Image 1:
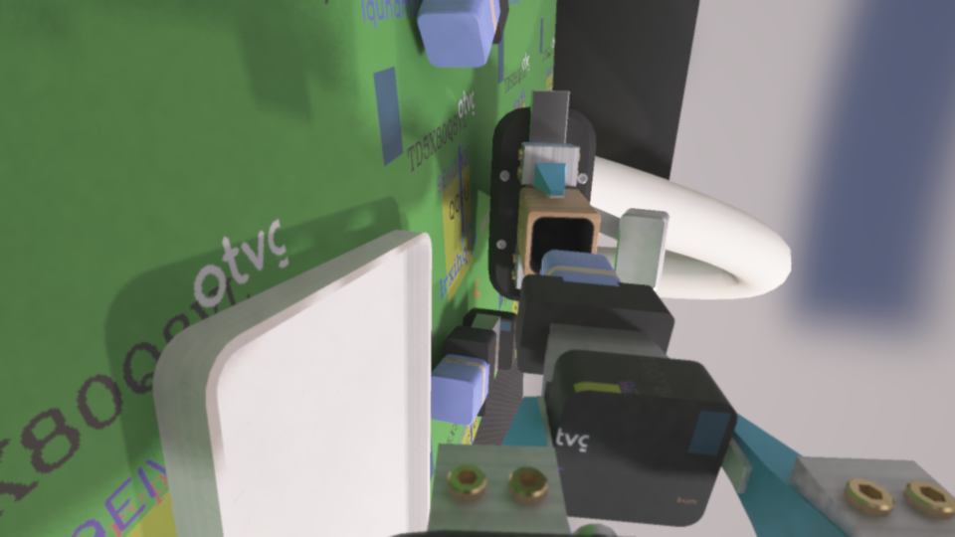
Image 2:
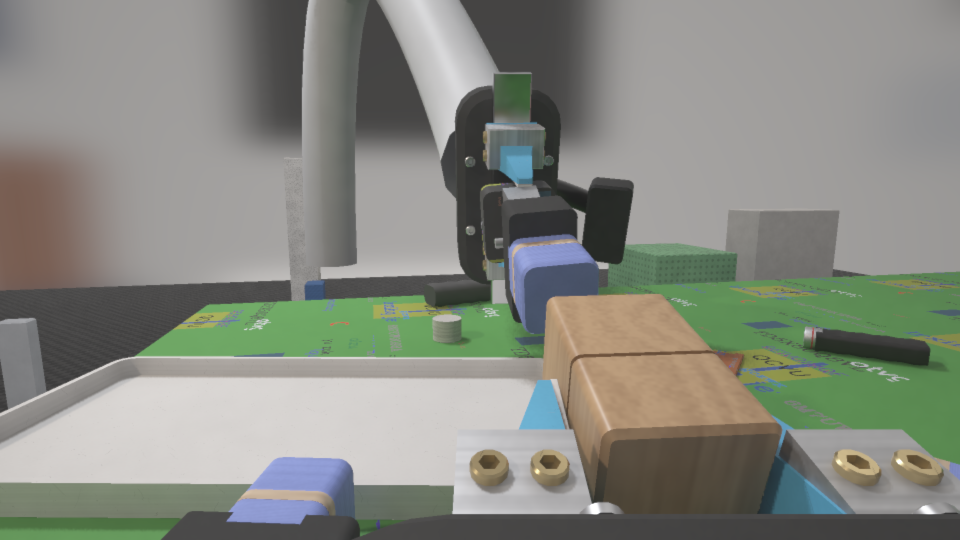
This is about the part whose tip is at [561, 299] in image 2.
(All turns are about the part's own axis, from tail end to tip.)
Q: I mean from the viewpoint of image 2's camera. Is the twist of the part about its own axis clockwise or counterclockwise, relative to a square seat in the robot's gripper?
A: Counterclockwise
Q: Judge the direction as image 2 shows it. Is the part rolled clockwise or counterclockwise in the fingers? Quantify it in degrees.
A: Counterclockwise, 4°
